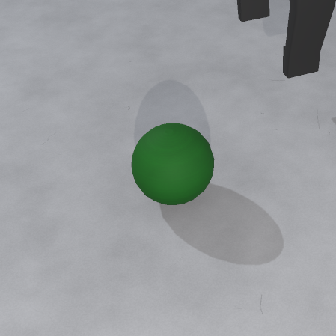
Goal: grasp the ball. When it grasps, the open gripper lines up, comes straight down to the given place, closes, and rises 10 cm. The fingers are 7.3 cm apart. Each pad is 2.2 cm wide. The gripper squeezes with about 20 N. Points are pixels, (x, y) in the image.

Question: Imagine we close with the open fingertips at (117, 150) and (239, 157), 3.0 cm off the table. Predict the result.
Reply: It's held firmly, and lifts cleanly.
